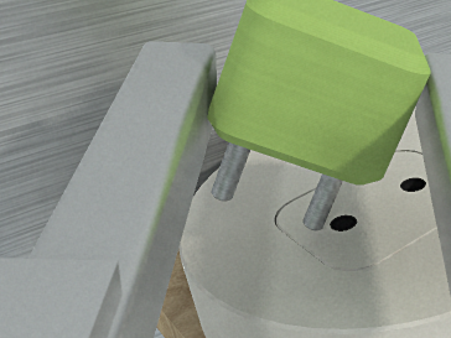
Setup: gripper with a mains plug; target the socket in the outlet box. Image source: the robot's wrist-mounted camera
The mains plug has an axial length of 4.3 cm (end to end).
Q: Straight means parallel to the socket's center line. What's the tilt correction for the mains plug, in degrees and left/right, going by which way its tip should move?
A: 30.3° right

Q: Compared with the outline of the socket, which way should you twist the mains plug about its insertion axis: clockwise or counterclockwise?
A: Twist it counterclockwise.

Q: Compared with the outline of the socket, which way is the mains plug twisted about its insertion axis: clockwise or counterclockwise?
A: It's twisted clockwise.

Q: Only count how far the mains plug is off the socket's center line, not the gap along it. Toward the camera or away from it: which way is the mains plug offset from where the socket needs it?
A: Toward

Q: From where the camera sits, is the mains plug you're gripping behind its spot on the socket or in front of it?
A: In front

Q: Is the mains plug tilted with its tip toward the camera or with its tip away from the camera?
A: It's tilted 1.7° with its tip toward the camera.

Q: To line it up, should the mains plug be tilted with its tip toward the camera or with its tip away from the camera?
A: Tilt it 1.7° with its tip away from the camera.

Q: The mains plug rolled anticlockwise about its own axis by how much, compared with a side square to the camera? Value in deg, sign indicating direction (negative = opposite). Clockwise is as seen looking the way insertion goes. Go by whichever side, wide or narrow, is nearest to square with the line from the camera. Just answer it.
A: 6.4
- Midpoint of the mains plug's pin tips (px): (267, 211)
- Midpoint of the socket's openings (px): (379, 203)
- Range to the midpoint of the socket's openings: 16.0 cm
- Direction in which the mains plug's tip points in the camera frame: [-0.37, 0.87, 0.32]
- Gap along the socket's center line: 0.0071 m
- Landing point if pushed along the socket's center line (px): (273, 240)
